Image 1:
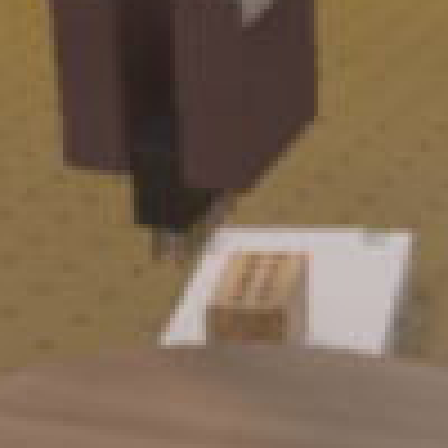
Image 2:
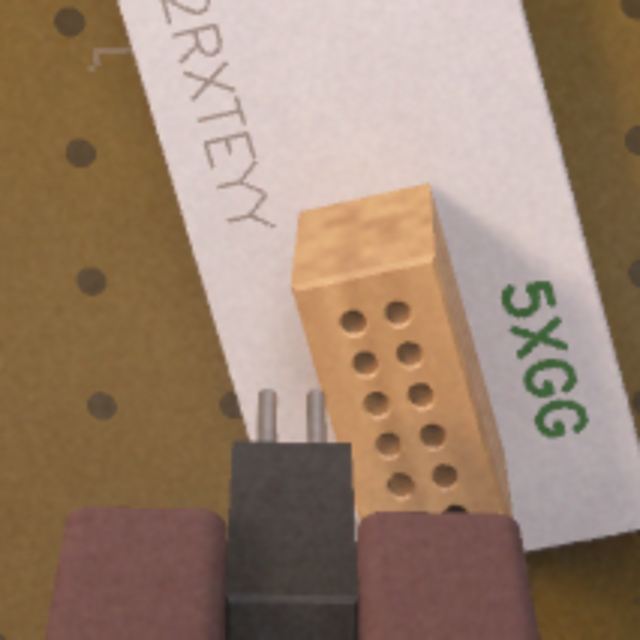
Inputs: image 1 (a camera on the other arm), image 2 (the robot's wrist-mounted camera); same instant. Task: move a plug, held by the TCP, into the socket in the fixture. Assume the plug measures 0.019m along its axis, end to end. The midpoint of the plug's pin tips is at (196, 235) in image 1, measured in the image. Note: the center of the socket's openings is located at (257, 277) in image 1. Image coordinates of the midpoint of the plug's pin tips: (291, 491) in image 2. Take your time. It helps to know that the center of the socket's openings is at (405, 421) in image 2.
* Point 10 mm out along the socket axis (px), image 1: (256, 209)
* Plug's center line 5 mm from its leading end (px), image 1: (194, 204)
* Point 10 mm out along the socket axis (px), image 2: (407, 506)
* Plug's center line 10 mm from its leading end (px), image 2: (291, 610)
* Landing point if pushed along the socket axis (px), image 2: (296, 441)
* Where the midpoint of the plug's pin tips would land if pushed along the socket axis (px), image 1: (197, 275)

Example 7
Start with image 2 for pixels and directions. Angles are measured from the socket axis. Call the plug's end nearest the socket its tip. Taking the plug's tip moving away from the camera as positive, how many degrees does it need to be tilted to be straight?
10°

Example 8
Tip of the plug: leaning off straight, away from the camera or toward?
Toward

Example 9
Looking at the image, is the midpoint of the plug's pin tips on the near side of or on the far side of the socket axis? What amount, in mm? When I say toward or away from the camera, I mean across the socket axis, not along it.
Far side, 2 mm

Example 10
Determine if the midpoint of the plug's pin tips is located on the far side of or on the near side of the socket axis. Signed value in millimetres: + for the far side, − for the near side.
2

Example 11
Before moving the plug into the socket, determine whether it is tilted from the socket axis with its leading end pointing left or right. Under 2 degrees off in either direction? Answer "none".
Left

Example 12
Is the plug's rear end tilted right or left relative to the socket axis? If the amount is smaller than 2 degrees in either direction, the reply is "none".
Right

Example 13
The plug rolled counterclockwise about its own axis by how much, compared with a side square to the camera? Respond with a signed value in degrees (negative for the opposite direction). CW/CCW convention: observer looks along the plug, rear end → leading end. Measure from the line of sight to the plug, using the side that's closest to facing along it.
0

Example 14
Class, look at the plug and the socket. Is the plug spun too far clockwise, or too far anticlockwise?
clockwise
